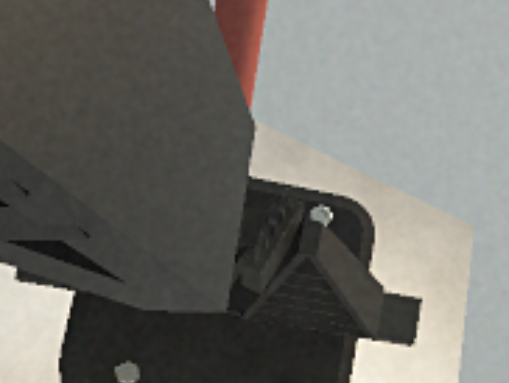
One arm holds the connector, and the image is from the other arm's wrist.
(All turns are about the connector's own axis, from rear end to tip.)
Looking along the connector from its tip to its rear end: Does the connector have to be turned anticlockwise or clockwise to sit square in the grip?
anticlockwise

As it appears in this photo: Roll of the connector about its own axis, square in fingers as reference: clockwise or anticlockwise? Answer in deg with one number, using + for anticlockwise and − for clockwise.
-20

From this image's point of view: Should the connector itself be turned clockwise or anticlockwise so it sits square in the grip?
anticlockwise

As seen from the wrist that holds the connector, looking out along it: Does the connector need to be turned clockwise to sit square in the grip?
yes
